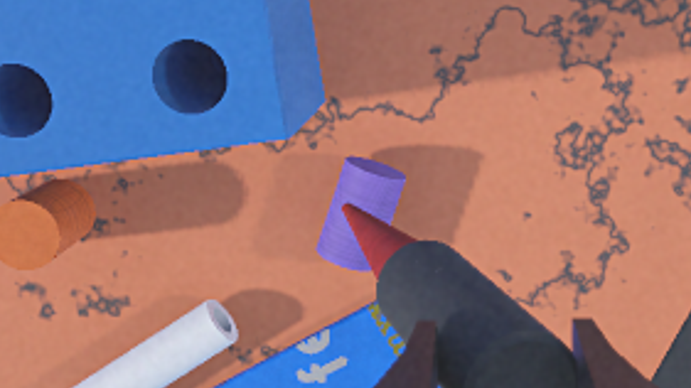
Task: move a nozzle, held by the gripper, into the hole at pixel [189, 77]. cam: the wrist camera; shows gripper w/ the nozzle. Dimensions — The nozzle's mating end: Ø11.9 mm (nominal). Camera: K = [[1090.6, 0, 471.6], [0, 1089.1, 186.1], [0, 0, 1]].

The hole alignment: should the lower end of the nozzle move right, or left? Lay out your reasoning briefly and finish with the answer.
Tip at (347, 208), hole at (189, 77)
Gap along the axis ≈ 7.1 mm
Pushed straight in, it lands at (351, 200)
Its miss has a component of 156.5 px right
Scale that way ≈ 4.87 px/mm
Offset = 156.5 / 4.87 = 32.1 mm
Final answer: Left
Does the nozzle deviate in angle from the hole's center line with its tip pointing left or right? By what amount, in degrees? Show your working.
Tip at (347, 208)
50 mm back along its center line: (417, 280)
If it were straight, that would be at (313, 280)
The difference has a component of 102.1 px right
At about 6.32 px/mm, that's 102.1 / 6.32 = 16.2 mm
Its rear end leans asin(16.2 / 50) = 19° that way, so its tip points left
Final answer: 19° left
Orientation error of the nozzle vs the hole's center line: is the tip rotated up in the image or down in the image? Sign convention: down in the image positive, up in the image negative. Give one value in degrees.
-1
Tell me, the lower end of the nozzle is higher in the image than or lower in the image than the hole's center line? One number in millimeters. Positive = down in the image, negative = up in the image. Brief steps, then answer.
Tip at (347, 208), hole at (189, 77)
Gap along the axis ≈ 7.1 mm
Pushed straight in, it lands at (351, 200)
Its miss has a component of 123.4 px down in the image
Scale that way ≈ 4.8 px/mm
Offset = 123.4 / 4.8 = 25.7 mm
Final answer: 25.7
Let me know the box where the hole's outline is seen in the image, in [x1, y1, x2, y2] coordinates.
[152, 39, 227, 114]
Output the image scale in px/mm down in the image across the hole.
4.9
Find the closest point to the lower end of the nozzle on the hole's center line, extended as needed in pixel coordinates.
(180, 81)
